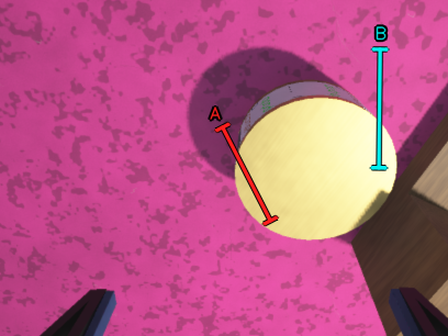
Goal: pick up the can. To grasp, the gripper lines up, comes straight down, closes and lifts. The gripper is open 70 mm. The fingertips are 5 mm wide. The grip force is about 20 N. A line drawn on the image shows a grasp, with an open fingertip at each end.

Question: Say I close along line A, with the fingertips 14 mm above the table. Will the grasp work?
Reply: No.
